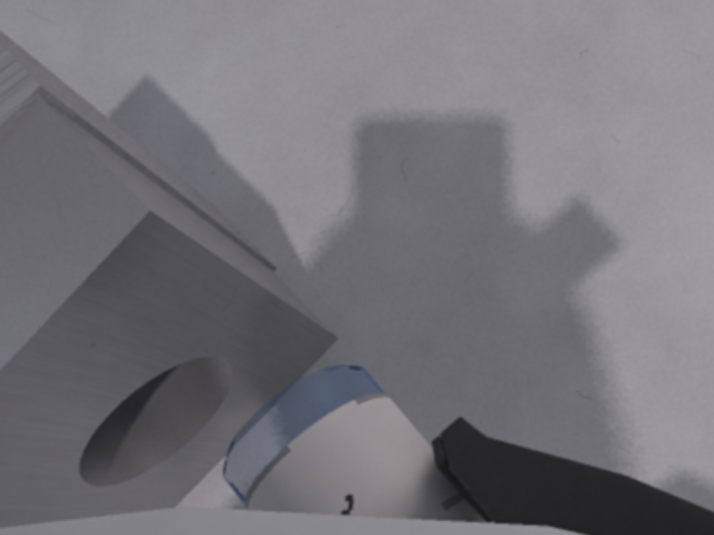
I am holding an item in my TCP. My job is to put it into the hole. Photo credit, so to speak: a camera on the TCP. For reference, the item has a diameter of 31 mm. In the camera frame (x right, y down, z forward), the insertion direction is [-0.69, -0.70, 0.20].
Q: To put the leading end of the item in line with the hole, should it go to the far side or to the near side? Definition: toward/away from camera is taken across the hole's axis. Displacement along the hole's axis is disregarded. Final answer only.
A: far side

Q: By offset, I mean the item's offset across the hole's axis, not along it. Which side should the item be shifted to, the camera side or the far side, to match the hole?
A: The far side, 28.5 mm.

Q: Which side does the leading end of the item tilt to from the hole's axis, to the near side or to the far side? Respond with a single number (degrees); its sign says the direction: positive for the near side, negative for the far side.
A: 0

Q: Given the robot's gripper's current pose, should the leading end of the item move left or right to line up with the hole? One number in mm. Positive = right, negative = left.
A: -18.9

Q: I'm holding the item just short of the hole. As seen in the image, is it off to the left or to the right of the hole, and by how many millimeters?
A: To the right, 18.9 mm

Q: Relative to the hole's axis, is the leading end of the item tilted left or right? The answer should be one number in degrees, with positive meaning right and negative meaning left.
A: +5

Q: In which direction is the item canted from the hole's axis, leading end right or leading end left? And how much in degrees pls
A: 5° right
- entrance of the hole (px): x=160, y=422
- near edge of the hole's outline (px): x=128, y=396
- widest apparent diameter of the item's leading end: 154 px
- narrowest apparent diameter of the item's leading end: 49 px
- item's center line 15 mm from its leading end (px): x=343, y=482
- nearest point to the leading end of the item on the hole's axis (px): x=244, y=515
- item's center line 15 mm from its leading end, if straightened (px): x=348, y=477
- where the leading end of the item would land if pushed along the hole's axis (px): x=192, y=312
